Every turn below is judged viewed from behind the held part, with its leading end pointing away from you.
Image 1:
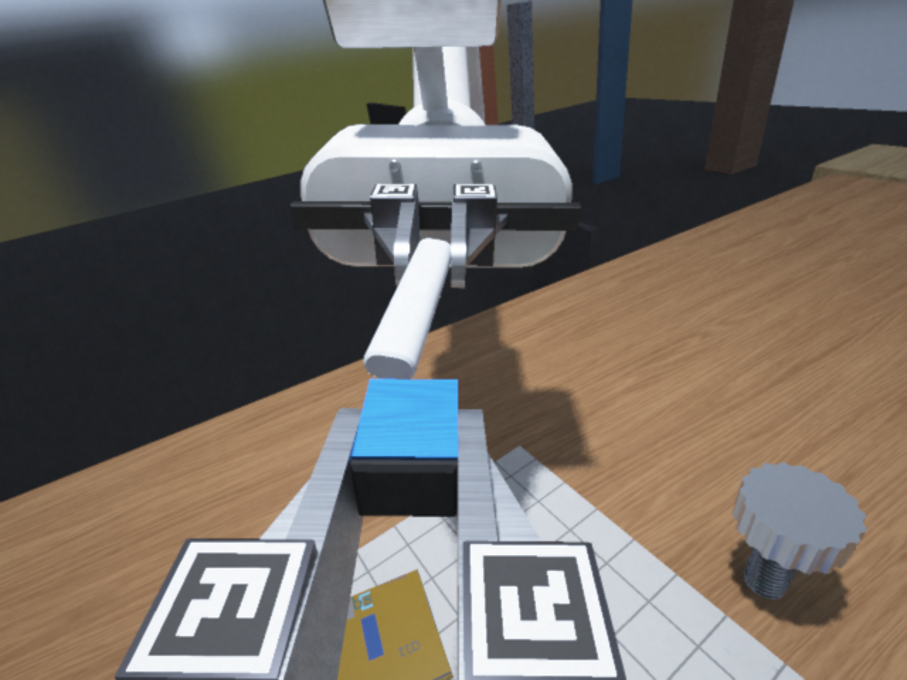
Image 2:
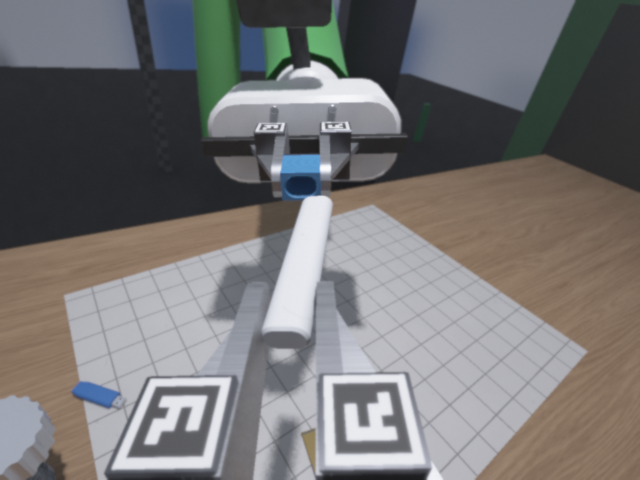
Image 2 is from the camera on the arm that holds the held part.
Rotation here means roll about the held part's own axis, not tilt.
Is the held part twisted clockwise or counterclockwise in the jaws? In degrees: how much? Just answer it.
7° counterclockwise
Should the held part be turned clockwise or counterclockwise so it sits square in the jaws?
Clockwise
